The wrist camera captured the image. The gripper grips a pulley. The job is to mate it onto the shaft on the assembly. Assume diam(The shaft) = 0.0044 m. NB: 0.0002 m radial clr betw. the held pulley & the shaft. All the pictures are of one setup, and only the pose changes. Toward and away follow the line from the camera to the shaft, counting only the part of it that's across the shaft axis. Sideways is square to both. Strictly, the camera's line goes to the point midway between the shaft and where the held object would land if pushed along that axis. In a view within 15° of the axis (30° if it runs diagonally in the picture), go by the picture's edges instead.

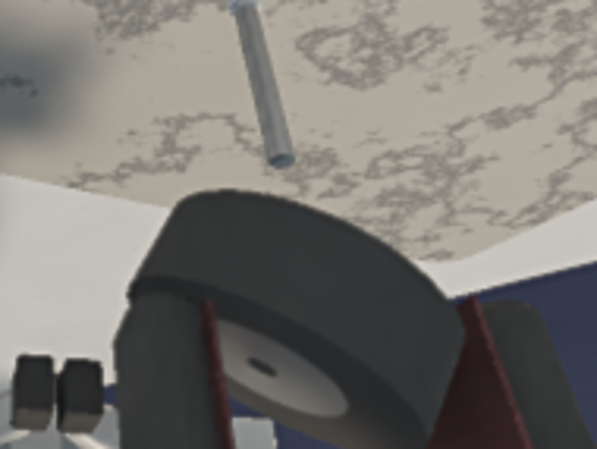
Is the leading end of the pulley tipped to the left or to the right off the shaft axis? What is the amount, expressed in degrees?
right, 32°
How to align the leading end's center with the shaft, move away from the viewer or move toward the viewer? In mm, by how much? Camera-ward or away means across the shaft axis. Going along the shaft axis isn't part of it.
toward, 1 mm
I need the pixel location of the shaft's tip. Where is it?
(282, 164)
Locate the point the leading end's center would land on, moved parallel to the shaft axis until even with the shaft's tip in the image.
(277, 167)

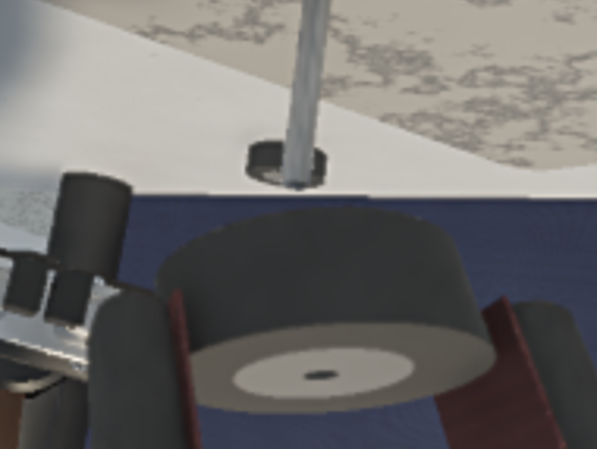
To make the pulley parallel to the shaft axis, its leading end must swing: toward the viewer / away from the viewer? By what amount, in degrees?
toward, 14°
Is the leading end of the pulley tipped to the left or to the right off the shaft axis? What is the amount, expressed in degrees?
left, 17°
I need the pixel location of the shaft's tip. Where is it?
(294, 188)
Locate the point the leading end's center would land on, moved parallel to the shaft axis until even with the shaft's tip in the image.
(305, 190)

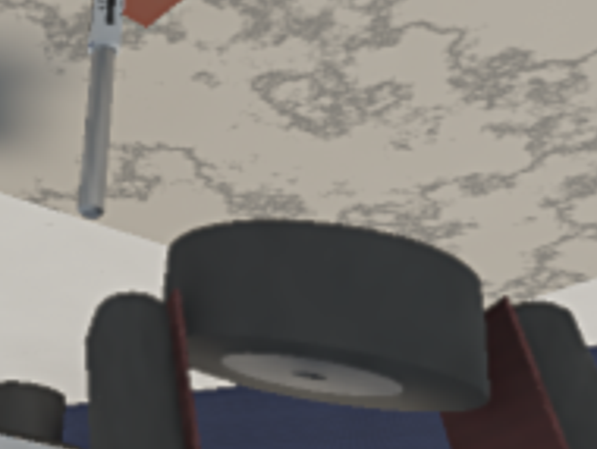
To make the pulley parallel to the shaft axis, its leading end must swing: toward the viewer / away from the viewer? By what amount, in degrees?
away, 9°
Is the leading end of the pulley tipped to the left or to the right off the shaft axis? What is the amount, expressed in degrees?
right, 6°
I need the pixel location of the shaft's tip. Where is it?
(90, 215)
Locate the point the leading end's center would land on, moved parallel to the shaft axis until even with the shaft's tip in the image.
(310, 243)

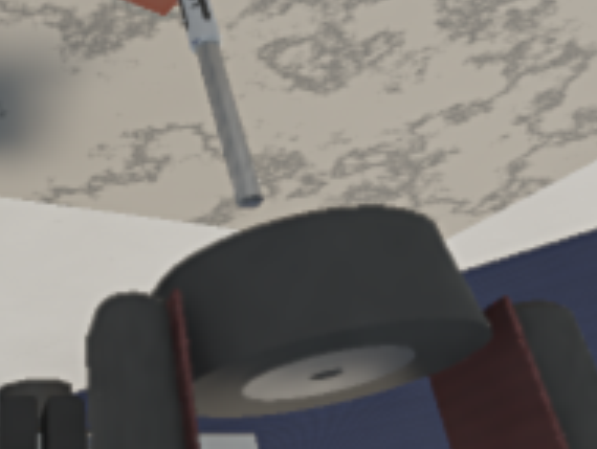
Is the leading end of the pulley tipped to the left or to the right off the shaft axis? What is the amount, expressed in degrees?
left, 4°
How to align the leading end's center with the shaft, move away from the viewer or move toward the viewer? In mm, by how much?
away, 2 mm
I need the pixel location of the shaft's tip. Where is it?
(251, 205)
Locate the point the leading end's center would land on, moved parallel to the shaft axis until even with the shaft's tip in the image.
(265, 197)

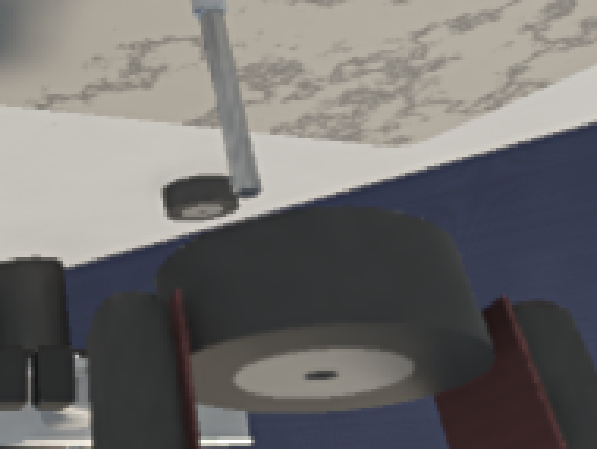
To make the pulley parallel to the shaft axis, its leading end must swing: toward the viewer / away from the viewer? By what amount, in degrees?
toward, 11°
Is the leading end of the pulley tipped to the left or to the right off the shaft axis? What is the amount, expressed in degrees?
0°
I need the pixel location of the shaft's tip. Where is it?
(248, 195)
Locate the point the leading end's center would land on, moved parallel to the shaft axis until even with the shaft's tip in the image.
(279, 193)

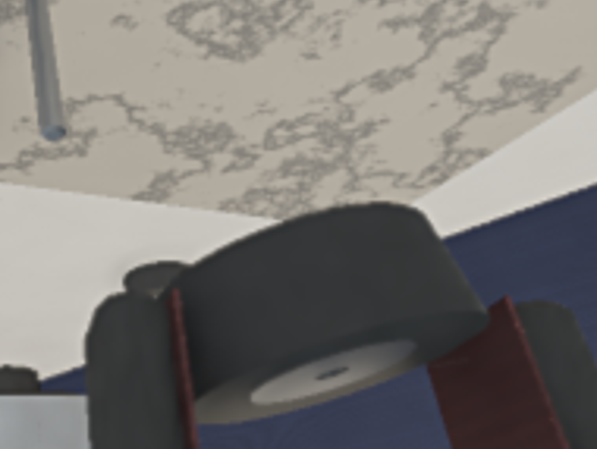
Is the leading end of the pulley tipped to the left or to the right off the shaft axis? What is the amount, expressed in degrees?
left, 9°
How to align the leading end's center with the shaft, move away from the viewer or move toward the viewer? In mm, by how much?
toward, 15 mm
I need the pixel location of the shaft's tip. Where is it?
(53, 136)
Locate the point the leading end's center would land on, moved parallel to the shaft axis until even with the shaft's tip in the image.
(244, 145)

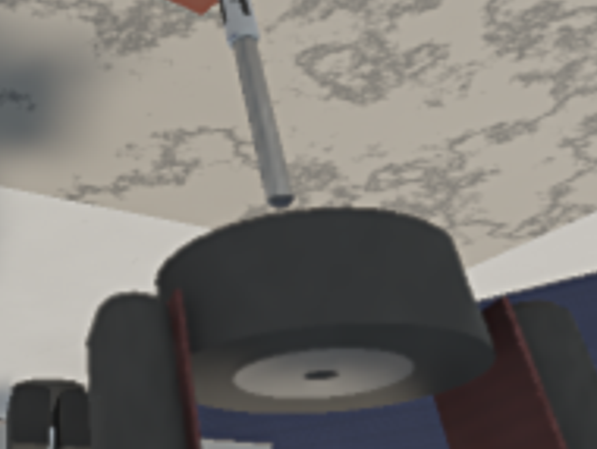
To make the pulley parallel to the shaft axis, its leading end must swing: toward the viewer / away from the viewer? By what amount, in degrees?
0°
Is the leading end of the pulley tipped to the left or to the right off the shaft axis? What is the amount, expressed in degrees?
0°
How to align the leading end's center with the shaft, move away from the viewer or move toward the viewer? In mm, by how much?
0 mm
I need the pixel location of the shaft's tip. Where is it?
(281, 204)
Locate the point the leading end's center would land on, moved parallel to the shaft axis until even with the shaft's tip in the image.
(281, 204)

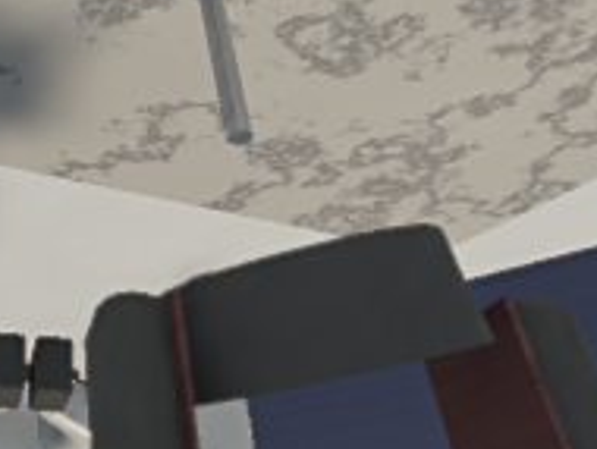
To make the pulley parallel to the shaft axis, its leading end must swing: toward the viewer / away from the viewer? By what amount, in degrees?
away, 17°
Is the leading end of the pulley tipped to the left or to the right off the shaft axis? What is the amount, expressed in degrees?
left, 8°
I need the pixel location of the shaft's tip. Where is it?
(240, 140)
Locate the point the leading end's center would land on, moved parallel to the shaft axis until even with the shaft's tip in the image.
(258, 140)
